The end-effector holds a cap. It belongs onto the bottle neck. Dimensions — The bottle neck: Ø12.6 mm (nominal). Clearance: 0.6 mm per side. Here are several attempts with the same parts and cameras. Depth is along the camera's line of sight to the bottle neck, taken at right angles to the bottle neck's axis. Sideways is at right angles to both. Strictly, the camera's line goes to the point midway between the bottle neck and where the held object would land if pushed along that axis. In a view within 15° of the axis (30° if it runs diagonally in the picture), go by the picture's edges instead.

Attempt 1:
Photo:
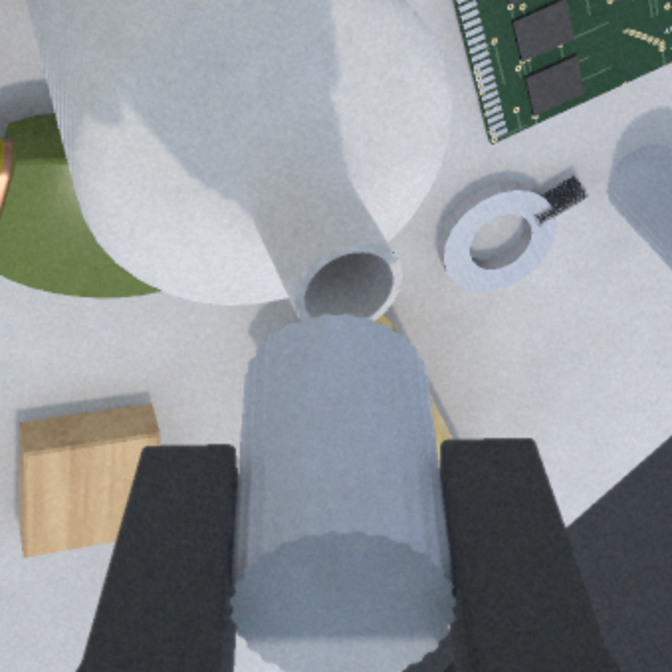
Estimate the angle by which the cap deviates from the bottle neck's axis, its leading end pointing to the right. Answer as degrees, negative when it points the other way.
16

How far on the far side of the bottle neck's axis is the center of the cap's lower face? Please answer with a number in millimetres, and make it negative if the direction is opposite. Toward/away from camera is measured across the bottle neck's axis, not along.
1

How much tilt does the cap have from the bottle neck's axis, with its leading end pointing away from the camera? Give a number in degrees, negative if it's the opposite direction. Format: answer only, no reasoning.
8

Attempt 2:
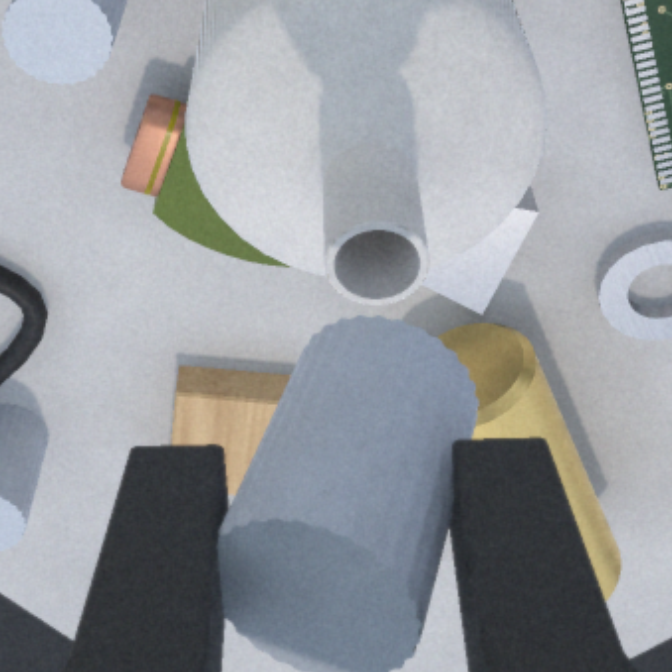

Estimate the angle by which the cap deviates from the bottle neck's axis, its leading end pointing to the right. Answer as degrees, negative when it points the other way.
18

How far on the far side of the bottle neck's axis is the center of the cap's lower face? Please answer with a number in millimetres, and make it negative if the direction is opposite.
-2

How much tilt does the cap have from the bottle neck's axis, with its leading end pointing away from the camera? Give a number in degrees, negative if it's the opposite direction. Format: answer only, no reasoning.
2

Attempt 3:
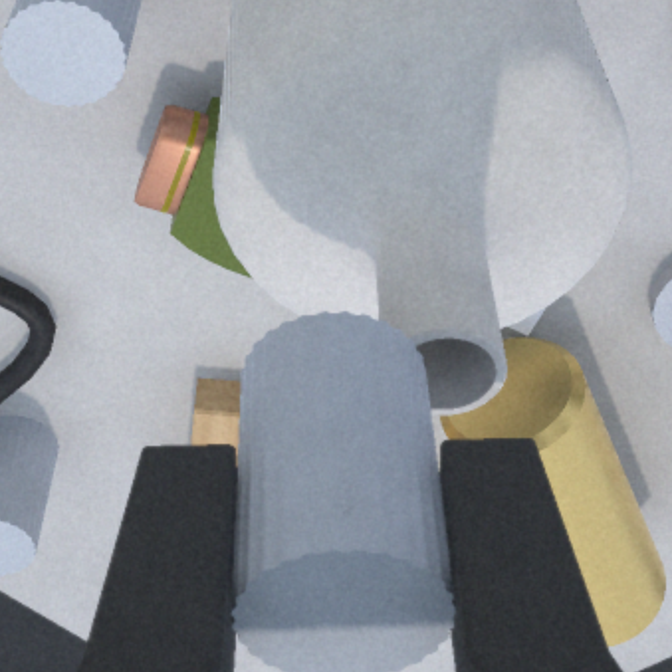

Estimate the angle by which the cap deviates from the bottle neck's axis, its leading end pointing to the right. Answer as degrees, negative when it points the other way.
-1

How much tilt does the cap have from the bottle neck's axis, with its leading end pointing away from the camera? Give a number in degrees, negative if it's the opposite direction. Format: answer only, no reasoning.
-1

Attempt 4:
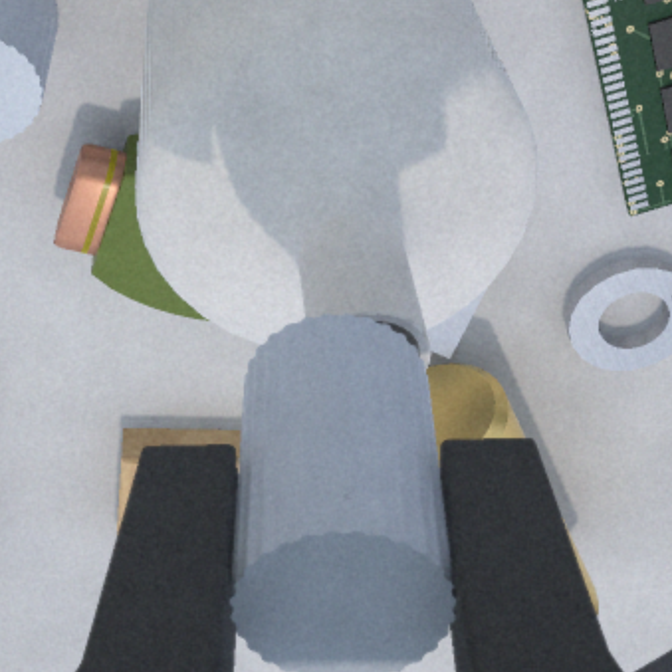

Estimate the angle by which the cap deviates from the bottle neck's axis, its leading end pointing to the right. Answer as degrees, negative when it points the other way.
5

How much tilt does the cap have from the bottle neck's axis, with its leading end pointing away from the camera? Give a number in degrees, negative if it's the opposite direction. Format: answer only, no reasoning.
1

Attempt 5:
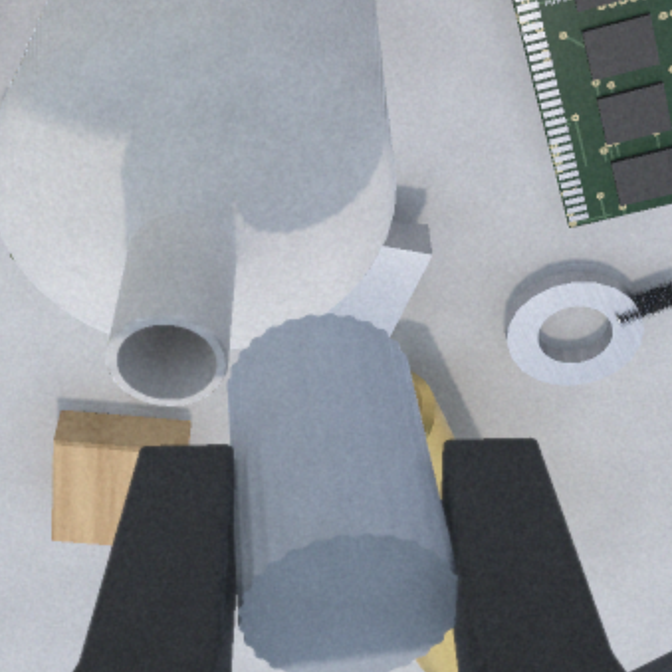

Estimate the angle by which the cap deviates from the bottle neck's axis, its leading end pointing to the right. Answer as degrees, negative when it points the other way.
-5

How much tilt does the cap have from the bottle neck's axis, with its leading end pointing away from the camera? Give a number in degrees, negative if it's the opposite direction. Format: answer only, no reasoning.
1

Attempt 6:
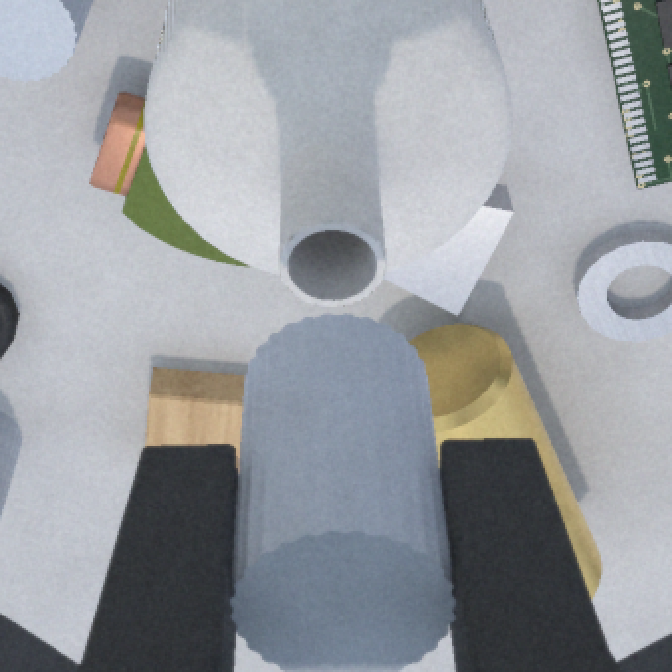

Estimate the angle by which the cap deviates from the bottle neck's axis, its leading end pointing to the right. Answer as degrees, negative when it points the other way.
0

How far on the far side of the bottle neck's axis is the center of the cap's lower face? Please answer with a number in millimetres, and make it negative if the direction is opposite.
0

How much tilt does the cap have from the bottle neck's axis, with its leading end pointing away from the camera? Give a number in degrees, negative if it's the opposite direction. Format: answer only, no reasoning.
0

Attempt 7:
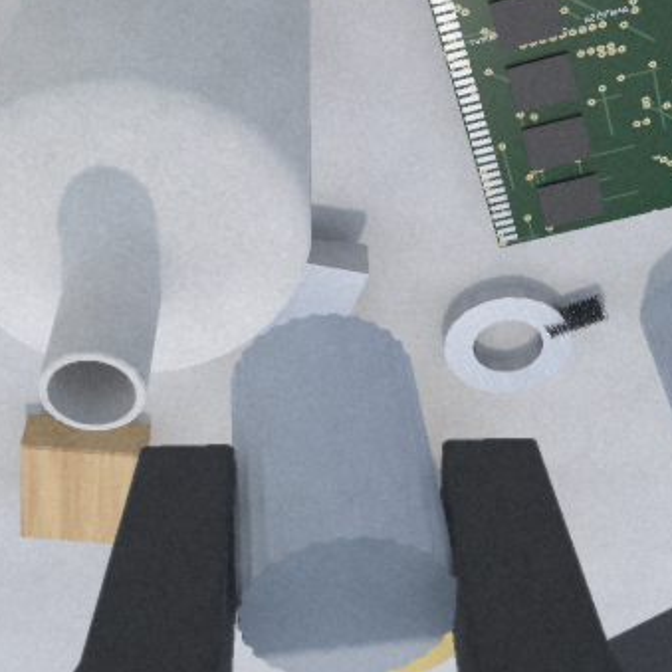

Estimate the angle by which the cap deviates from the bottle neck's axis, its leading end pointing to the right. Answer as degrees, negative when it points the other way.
-4

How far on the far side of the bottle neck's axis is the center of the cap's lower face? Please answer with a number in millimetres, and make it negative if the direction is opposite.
-16

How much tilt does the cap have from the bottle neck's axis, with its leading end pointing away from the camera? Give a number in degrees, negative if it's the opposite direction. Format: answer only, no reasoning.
1

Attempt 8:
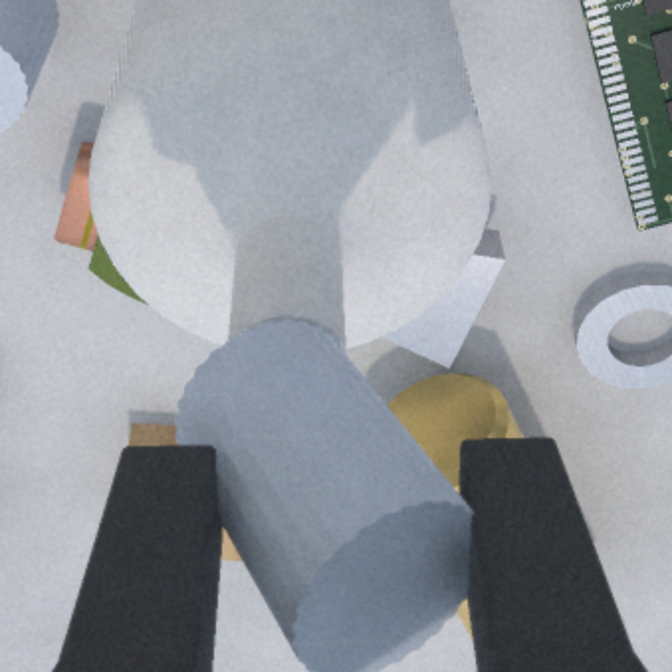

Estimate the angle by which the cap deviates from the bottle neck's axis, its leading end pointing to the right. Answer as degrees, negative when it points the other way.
-27

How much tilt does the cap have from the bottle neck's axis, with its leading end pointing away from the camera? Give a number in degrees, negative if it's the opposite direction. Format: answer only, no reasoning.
3
